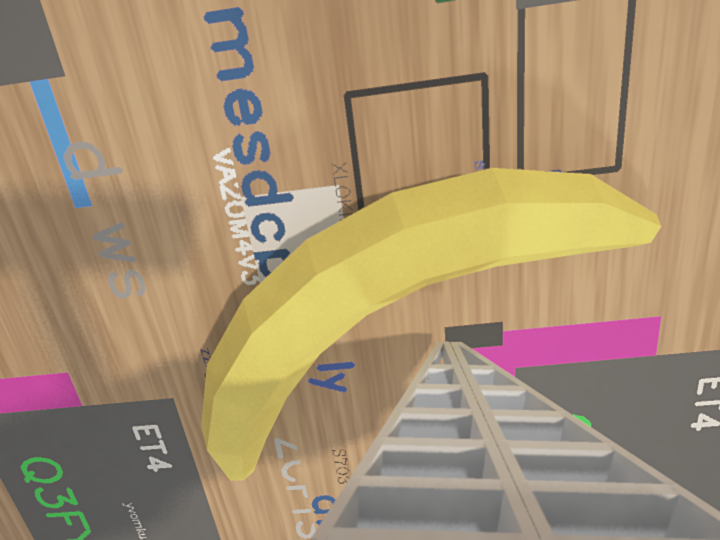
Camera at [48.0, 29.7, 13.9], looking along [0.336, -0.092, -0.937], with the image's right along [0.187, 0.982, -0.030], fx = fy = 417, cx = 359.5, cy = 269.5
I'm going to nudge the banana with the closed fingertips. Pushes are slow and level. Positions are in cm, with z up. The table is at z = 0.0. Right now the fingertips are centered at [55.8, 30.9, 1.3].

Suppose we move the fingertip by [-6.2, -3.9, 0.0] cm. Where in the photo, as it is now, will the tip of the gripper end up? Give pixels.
[295, 189]

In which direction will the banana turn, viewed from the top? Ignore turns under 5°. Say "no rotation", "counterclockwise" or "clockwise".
counterclockwise

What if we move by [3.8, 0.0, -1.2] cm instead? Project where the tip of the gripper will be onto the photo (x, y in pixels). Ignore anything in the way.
[455, 414]

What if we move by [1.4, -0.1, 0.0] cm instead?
[450, 381]

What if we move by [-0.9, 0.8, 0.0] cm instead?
[470, 320]

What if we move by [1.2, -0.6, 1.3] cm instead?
[441, 402]
